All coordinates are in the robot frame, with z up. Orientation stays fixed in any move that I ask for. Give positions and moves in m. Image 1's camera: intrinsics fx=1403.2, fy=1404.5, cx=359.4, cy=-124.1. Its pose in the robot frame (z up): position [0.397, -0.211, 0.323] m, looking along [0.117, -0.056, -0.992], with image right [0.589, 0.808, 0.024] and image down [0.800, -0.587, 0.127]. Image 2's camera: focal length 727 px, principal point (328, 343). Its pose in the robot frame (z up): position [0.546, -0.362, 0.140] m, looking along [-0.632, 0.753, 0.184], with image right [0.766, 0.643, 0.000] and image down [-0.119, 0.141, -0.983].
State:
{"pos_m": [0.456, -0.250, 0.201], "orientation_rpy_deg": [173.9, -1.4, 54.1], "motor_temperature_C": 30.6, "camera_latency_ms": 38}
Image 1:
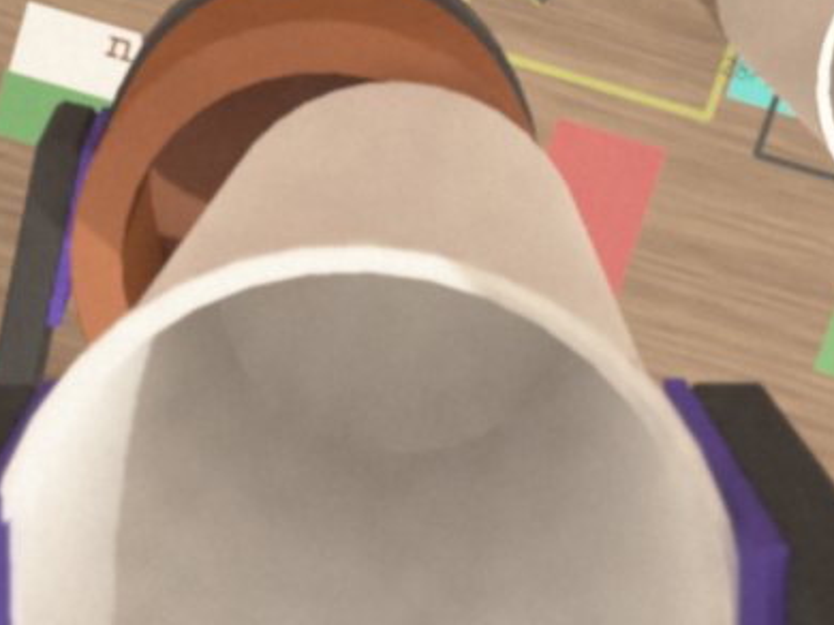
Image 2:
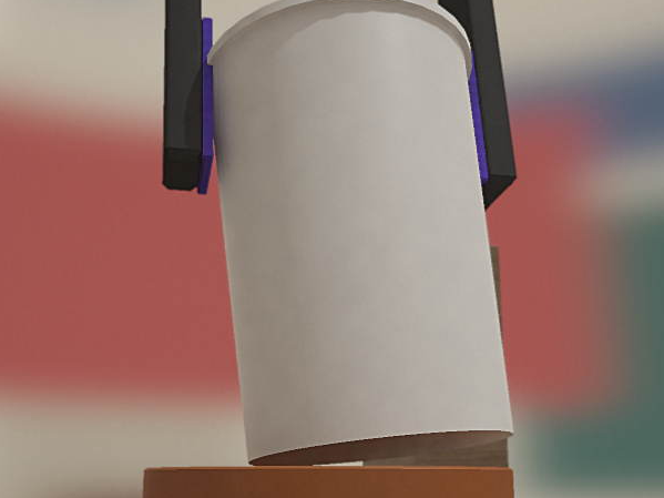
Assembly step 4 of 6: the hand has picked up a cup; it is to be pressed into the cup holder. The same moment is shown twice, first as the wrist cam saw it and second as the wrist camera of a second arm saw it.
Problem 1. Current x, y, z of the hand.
[0.456, -0.250, 0.201]
